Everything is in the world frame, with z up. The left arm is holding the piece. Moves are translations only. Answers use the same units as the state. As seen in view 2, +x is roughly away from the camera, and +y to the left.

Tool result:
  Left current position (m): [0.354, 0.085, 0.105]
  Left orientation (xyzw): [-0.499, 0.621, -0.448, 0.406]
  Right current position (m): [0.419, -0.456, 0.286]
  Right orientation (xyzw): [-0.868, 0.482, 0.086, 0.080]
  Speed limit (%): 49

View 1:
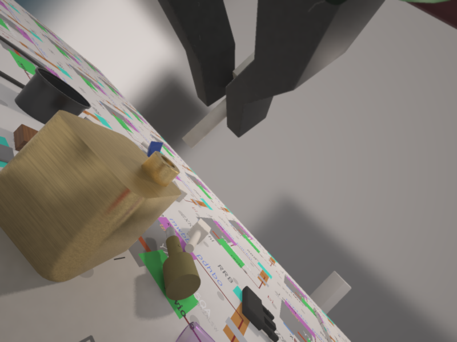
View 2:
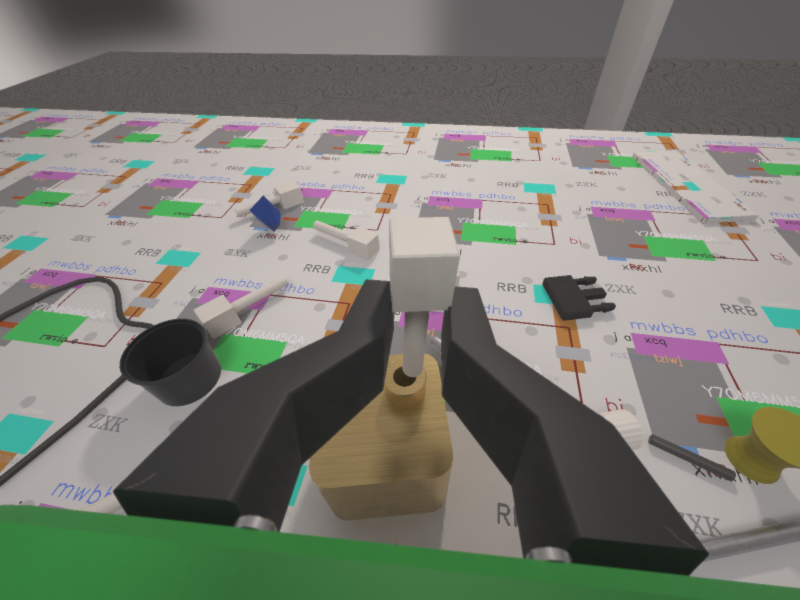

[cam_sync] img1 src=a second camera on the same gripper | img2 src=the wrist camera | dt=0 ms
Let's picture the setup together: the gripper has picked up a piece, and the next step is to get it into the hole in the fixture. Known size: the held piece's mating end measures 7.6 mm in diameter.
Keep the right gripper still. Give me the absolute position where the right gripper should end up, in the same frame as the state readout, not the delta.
[0.419, -0.456, 0.286]
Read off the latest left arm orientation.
[-0.499, 0.621, -0.448, 0.406]
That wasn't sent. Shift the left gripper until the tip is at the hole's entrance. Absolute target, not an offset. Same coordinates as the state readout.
[0.360, 0.088, 0.090]
